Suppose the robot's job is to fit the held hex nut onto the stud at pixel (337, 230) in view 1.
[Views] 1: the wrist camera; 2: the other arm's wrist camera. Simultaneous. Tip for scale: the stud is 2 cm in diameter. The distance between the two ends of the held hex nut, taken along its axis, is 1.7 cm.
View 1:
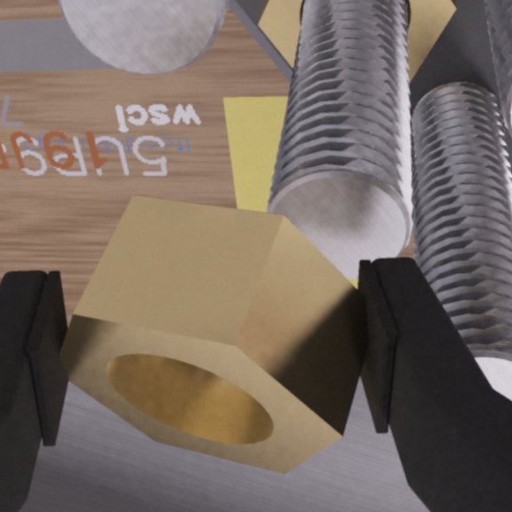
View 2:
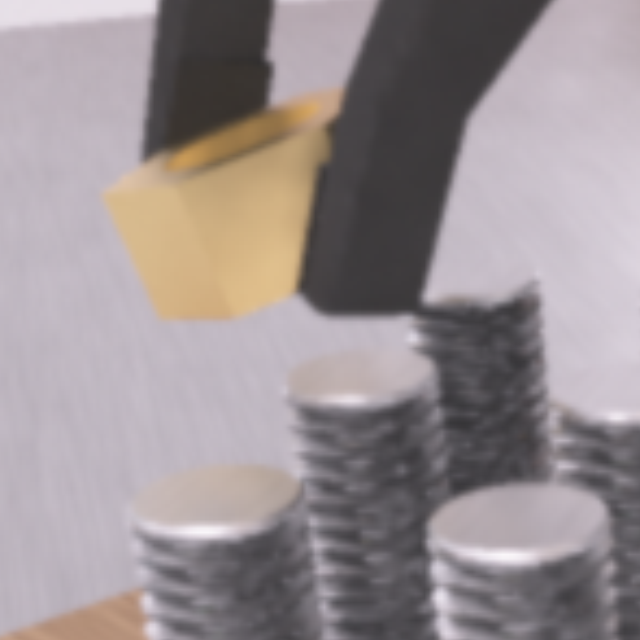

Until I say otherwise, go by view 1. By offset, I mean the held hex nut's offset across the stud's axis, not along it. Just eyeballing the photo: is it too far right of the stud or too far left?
It's too far left.
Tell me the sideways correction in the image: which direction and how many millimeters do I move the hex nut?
Right, 12.2 mm
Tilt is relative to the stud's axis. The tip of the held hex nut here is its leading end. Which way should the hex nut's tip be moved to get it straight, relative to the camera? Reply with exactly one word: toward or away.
away
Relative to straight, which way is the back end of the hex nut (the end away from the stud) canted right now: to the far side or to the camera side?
Far side
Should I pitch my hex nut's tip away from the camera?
Yes.
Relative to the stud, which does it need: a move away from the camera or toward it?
toward
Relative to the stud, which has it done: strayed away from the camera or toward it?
away
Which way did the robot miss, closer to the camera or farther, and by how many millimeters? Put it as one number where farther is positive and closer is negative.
+1.6 mm
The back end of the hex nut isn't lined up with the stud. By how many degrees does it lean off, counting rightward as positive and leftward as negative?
-9.8°
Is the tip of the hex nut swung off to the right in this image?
Yes.
